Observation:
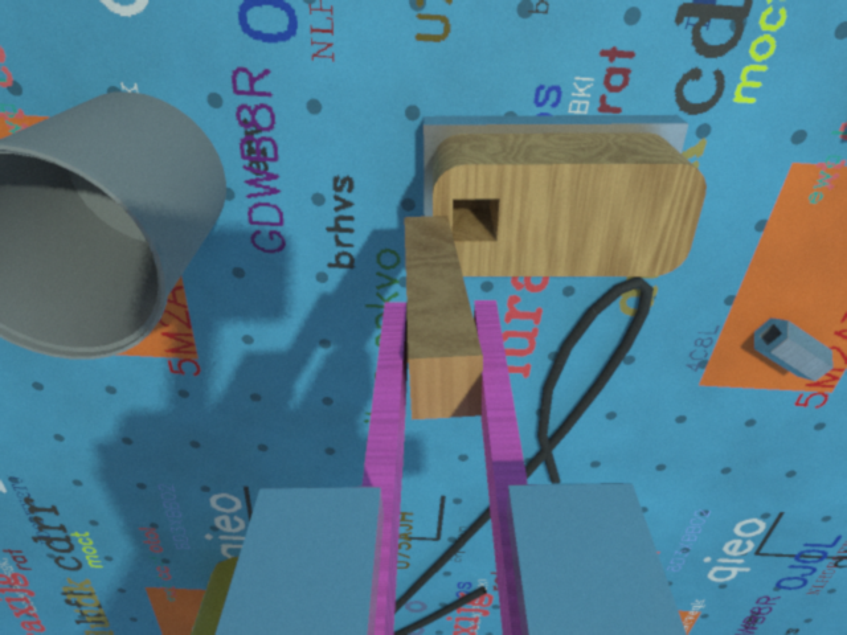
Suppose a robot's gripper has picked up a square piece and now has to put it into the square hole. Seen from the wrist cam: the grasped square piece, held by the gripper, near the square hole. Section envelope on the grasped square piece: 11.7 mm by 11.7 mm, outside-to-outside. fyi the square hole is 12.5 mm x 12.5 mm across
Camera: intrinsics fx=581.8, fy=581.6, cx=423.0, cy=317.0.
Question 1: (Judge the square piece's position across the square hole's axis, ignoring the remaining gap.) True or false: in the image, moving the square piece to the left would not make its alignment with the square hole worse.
False
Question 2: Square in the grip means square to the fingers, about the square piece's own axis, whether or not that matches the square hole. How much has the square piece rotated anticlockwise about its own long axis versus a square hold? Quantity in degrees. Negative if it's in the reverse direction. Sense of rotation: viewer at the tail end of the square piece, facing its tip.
0.2
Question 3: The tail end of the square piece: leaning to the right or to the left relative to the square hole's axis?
Right
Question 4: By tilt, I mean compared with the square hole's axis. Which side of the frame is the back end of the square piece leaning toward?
Right
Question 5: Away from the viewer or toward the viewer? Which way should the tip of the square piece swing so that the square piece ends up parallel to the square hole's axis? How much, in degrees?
6.8 degrees toward
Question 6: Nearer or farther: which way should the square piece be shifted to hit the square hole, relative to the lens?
Nearer
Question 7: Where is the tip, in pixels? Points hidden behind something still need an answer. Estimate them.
[426, 236]
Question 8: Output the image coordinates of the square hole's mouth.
[475, 221]
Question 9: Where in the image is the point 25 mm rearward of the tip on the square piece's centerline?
[431, 271]
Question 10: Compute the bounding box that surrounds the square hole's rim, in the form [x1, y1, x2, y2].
[451, 199, 499, 241]
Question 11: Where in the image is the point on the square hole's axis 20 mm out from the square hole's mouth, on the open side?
[480, 255]
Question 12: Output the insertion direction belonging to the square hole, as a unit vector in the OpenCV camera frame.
[0.01, -0.56, 0.83]
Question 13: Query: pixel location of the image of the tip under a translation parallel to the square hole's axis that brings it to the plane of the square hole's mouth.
[426, 232]
